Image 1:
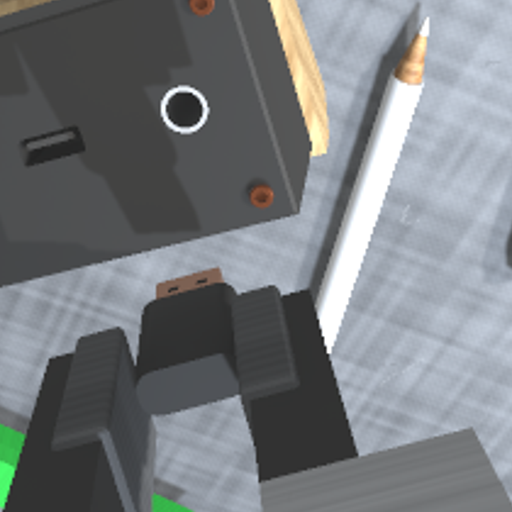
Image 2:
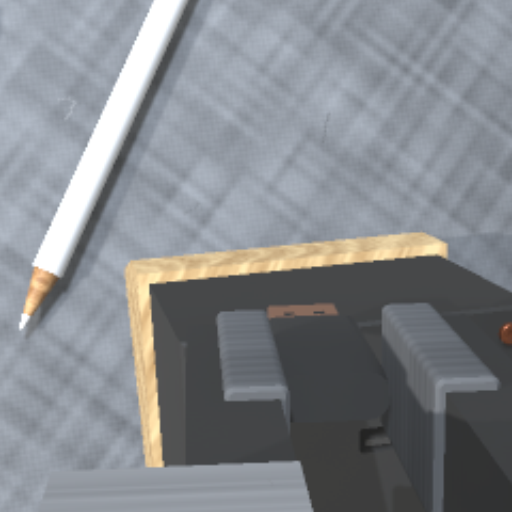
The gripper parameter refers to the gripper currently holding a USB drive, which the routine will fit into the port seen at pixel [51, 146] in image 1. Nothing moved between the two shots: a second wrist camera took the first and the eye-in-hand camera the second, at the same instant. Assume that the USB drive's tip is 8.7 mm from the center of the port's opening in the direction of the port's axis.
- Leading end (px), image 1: [191, 285]
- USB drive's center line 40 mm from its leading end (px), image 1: [191, 379]
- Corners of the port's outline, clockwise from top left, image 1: [15, 141], [77, 124], [86, 150], [24, 167]
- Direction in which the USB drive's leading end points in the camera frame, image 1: [0.00, -0.21, 0.98]
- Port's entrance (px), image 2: [389, 437]
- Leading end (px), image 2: [300, 316]
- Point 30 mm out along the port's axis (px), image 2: [451, 504]
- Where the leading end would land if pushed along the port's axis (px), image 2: [288, 304]
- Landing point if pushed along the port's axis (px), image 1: [198, 268]
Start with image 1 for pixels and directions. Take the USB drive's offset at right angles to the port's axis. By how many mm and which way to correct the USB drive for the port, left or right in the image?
28.2 mm left
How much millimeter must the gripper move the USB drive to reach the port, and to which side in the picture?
28.2 mm to the left
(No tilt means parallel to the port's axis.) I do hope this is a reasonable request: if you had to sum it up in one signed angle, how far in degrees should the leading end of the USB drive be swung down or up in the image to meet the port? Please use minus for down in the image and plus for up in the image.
+3°
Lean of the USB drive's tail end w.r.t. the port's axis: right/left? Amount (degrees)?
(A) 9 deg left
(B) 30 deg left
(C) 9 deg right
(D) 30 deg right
C
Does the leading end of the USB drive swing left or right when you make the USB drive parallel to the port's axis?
Right
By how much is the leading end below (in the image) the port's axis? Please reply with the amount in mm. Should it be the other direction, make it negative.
22.8
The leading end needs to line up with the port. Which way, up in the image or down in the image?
Up
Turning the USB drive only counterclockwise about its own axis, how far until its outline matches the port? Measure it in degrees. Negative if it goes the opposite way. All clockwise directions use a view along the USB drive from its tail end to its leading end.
1
